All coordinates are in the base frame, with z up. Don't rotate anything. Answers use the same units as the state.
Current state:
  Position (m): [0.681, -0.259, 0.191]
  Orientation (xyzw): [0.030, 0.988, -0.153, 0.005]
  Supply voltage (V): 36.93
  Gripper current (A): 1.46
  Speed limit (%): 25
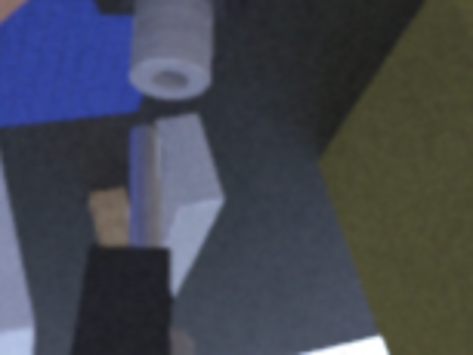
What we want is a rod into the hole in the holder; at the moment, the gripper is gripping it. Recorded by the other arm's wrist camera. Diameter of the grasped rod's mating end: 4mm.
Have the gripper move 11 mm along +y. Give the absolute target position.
[0.681, -0.248, 0.191]
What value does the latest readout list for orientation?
[0.030, 0.988, -0.153, 0.005]
